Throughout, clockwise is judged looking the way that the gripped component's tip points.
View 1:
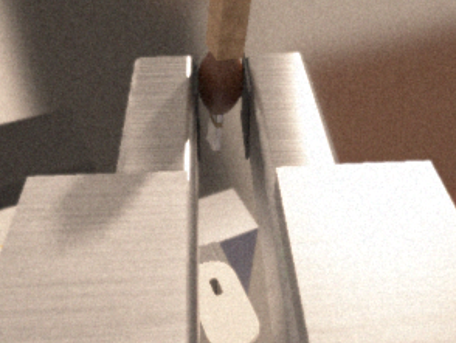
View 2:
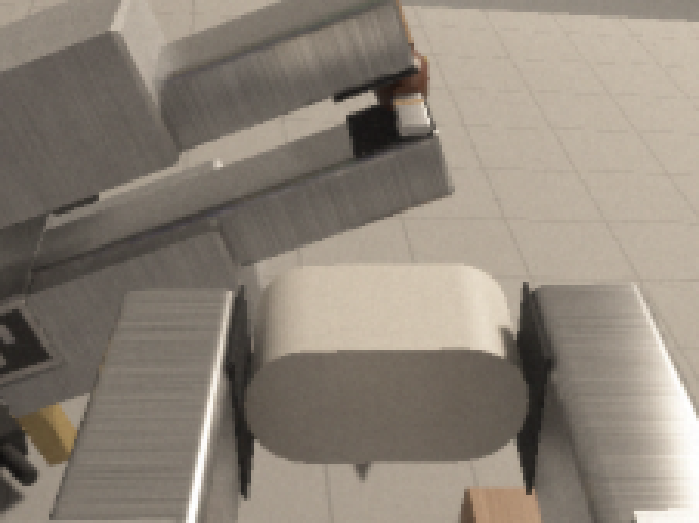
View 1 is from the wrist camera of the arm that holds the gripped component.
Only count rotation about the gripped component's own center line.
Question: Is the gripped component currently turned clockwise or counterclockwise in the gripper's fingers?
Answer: counterclockwise
